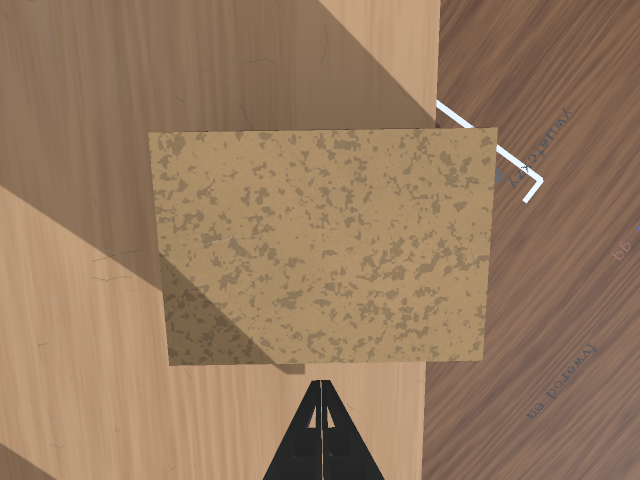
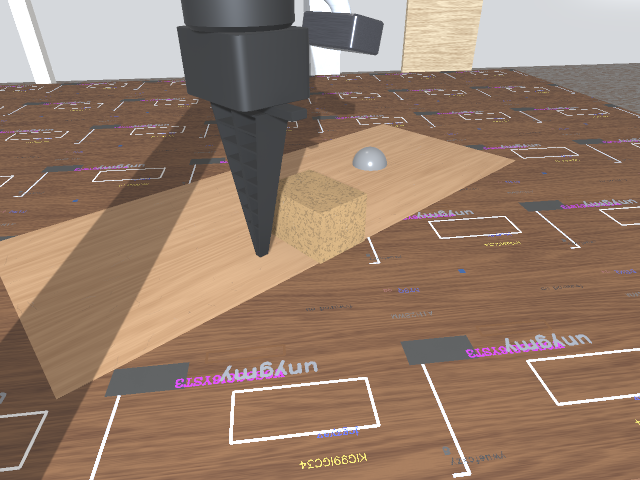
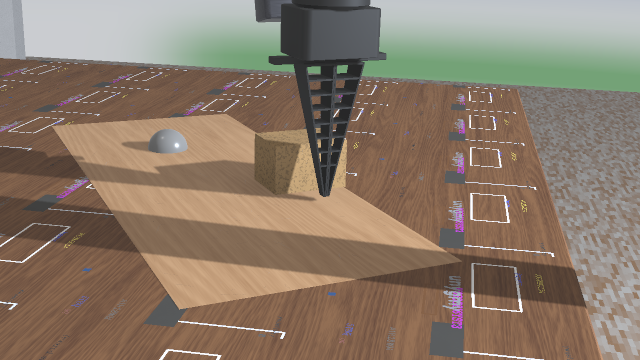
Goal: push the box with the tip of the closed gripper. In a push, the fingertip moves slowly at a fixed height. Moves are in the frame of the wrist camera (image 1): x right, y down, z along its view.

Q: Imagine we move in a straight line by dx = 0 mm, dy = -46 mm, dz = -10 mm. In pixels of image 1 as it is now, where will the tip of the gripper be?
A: (320, 254)

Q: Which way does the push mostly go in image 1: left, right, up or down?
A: up

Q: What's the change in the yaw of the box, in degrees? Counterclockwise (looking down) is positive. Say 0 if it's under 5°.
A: 0

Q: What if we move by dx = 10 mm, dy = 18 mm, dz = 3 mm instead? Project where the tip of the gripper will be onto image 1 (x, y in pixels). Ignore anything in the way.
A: (349, 440)

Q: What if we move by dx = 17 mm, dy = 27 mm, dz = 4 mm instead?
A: (370, 468)
